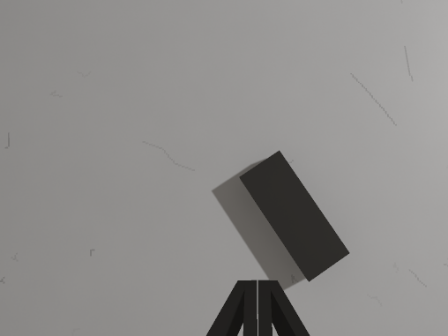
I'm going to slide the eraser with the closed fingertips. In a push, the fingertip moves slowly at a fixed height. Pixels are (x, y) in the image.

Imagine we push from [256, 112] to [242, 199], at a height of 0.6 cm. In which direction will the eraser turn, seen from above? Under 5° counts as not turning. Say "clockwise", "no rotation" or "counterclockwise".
counterclockwise
